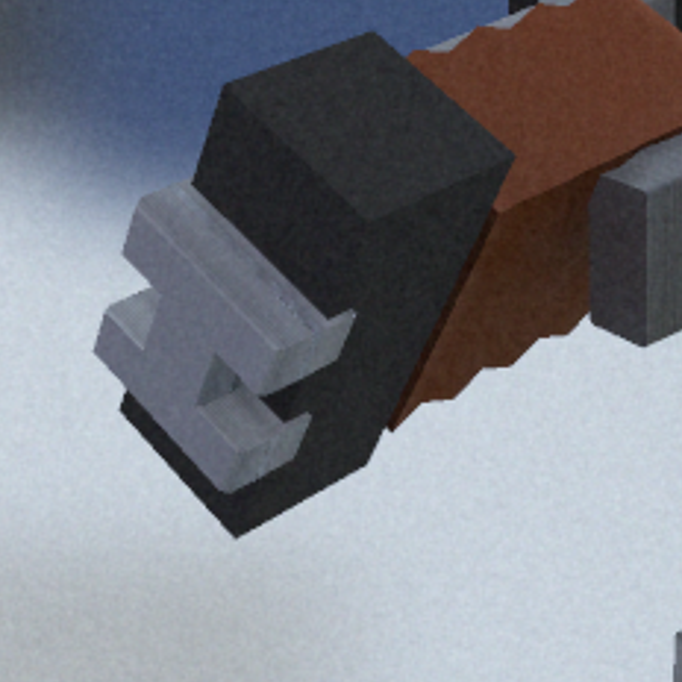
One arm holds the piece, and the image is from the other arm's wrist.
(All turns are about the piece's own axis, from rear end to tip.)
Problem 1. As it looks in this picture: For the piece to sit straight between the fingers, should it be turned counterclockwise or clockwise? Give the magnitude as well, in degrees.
counterclockwise, 26°
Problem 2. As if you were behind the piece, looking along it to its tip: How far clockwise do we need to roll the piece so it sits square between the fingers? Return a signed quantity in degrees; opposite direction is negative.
26
